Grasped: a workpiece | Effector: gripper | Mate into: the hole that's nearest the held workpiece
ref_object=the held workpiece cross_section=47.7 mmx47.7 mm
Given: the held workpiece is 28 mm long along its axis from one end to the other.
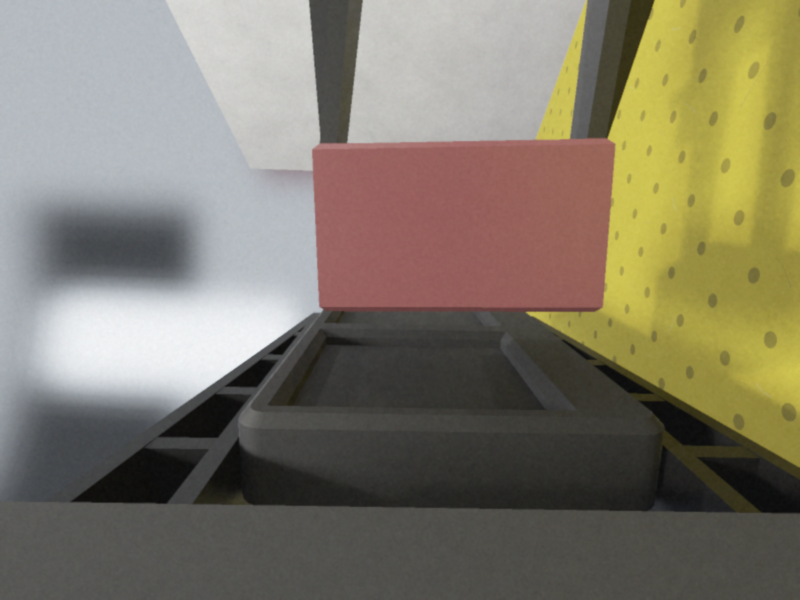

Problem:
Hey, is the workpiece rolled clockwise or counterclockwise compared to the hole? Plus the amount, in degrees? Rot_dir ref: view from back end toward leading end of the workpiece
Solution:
clockwise, 3 degrees
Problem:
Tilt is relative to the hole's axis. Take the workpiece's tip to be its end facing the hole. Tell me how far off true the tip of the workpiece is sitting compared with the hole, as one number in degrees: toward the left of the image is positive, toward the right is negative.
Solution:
-2°
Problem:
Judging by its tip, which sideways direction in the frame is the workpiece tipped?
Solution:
Right
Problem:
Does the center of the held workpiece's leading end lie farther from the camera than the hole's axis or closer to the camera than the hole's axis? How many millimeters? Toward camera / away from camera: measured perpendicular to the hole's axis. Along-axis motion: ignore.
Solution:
farther, 0.8 mm
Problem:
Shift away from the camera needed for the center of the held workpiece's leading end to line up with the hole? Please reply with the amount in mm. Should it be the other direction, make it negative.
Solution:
-0.8
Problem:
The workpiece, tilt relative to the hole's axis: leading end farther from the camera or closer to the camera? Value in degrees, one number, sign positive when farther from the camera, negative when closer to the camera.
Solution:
0
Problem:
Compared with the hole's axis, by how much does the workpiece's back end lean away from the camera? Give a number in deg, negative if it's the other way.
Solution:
0
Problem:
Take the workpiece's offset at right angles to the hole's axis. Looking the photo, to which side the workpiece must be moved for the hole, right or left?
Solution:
Left
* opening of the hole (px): (416, 359)
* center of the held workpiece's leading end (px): (451, 288)
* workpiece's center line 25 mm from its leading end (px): (452, 171)
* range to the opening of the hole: 10.5 cm
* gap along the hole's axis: 16.3 mm
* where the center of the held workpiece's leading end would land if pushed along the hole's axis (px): (448, 359)
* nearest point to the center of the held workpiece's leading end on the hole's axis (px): (418, 288)
